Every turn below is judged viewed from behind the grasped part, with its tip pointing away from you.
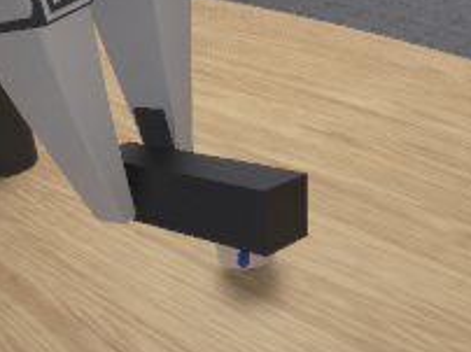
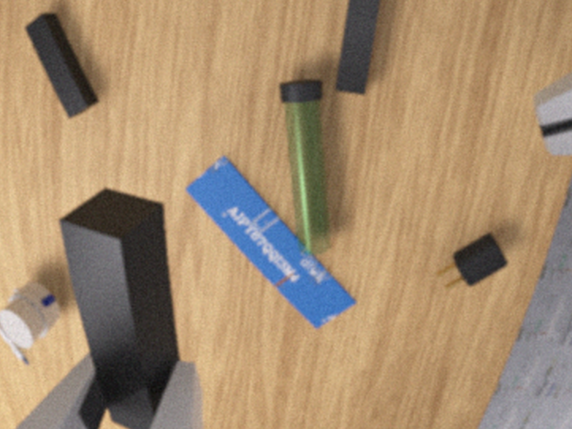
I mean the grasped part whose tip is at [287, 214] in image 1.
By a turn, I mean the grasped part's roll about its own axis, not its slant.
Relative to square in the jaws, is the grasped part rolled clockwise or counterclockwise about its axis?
counterclockwise

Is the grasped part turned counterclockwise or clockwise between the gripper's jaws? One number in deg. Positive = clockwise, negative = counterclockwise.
-14
